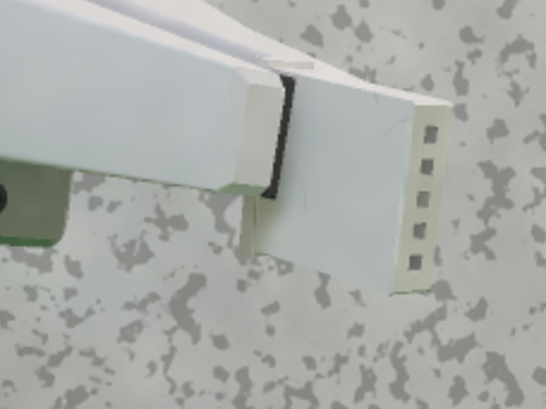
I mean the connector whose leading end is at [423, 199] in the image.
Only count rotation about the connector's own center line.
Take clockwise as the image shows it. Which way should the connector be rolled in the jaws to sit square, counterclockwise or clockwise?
clockwise
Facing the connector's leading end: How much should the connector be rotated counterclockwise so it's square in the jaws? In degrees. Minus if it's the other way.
-6
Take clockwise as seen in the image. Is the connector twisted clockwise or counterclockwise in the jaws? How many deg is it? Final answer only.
6 deg counterclockwise
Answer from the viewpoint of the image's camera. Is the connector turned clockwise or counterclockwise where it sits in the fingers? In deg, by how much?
6 deg counterclockwise
